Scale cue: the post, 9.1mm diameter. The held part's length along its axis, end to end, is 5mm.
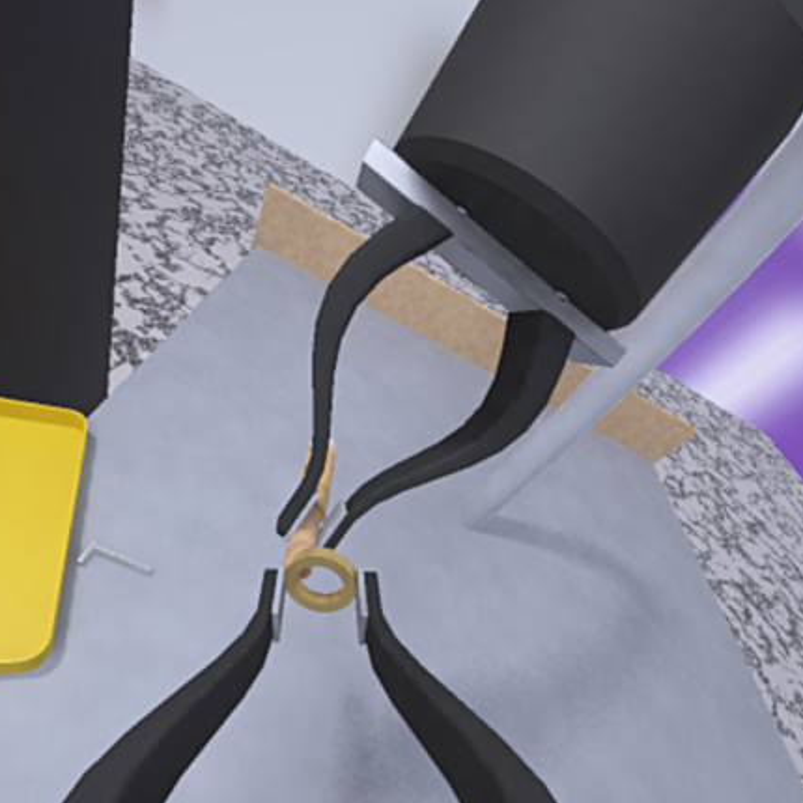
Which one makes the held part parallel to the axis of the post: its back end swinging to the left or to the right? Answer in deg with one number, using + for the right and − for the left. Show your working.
Leading end at (322, 575)
10 mm back along its center line: (315, 598)
If it were straight, that would be at (319, 598)
The difference has a component of 3.3 px to the left
At about 3.56 px/mm, that's 3.3 / 3.56 = 0.9 mm
Its back end leans asin(0.9 / 10) = 5° that way, so its leading end points to the right
Answer: +5
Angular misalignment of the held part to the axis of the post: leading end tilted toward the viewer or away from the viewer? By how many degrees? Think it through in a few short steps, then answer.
If it were straight, the held part would be seen about 40° from end-on
It's seen about 42° from end-on
Its back end leans 42 - 40 = 2° away from the viewer, so its leading end points toward the viewer
Answer: Toward, 2 deg
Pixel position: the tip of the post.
(296, 571)
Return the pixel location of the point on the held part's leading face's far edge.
(317, 600)
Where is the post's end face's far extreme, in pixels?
(295, 579)
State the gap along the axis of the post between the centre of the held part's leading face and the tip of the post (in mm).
1.2 mm
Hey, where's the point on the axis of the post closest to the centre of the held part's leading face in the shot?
(296, 574)
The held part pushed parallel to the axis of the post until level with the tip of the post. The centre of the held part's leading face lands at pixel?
(322, 572)
